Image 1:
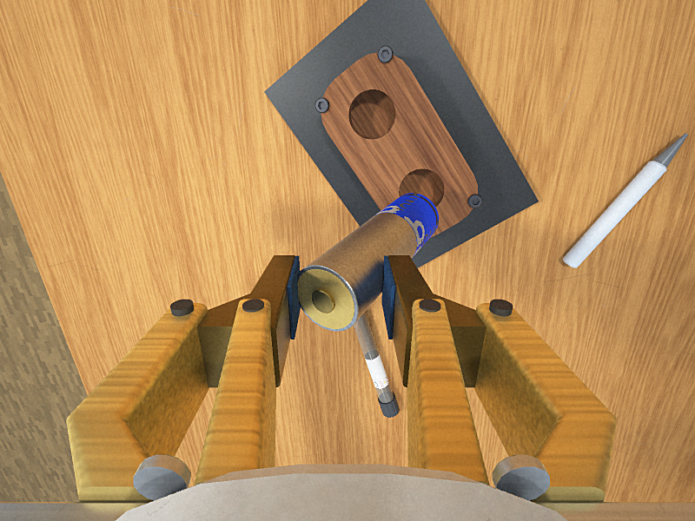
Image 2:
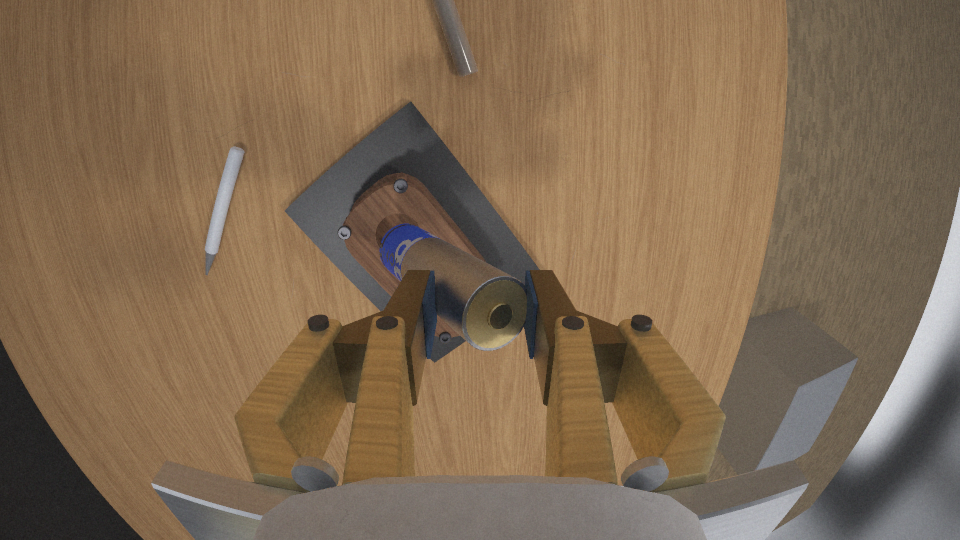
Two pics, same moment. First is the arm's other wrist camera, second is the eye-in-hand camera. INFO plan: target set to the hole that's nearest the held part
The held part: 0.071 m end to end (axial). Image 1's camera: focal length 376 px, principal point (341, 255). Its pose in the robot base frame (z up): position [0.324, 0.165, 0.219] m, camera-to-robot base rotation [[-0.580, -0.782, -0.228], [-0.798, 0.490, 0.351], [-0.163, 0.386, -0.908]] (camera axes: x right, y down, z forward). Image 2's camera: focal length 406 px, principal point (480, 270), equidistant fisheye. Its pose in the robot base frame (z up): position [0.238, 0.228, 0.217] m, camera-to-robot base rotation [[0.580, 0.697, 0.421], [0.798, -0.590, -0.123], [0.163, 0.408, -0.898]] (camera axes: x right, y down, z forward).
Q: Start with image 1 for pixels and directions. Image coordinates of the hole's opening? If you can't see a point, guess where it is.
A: (421, 191)
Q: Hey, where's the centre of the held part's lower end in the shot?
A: (414, 217)
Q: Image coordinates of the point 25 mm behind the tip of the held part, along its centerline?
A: (390, 239)
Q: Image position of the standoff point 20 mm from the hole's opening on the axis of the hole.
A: (422, 201)
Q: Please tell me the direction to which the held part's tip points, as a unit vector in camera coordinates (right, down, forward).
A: [0.50, -0.41, 0.76]
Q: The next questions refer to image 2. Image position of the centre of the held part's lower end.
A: (403, 249)
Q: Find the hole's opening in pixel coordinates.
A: (398, 235)
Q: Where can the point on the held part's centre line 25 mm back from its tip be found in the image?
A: (428, 266)
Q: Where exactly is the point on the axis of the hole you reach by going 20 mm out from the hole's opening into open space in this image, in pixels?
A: (397, 250)
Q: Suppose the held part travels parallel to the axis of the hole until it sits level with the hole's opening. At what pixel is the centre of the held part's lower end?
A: (404, 226)
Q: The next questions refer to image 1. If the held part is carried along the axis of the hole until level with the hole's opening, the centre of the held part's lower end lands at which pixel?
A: (413, 199)
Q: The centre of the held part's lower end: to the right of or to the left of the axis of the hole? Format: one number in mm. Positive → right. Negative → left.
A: -3
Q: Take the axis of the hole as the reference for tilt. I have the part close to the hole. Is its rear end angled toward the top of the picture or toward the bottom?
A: Bottom
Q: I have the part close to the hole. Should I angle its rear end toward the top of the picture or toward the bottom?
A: Top
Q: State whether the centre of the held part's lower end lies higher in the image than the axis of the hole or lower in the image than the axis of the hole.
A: lower
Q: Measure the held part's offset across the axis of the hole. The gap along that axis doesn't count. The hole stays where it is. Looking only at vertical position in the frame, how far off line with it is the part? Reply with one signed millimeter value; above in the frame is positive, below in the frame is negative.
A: -4 mm
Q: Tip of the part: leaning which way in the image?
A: Right
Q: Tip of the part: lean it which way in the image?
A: Left
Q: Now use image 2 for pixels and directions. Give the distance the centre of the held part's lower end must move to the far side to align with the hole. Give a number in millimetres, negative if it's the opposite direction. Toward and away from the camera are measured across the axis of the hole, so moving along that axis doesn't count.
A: +5
